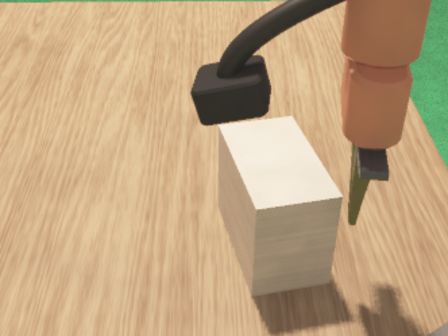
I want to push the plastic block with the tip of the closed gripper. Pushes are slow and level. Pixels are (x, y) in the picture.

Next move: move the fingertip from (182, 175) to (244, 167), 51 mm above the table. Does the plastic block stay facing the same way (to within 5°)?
No.

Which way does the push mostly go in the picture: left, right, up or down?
right
